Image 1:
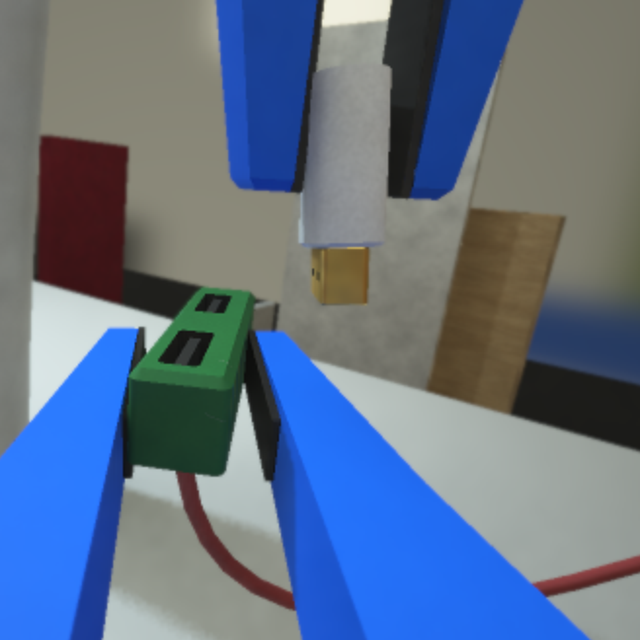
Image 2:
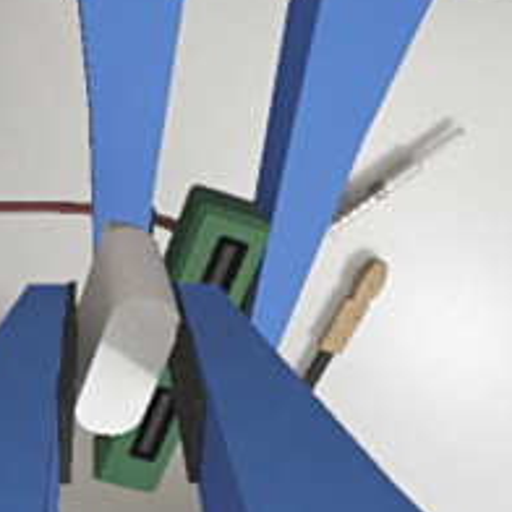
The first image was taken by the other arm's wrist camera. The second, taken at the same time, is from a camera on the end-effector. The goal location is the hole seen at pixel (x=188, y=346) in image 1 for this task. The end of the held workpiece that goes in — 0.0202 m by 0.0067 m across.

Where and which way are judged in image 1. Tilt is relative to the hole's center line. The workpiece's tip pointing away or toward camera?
toward
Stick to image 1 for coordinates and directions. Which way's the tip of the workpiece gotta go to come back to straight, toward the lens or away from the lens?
Away
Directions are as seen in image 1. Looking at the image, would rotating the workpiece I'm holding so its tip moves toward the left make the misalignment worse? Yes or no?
No
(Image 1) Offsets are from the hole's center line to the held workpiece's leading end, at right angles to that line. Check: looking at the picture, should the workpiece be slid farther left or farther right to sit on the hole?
Farther left
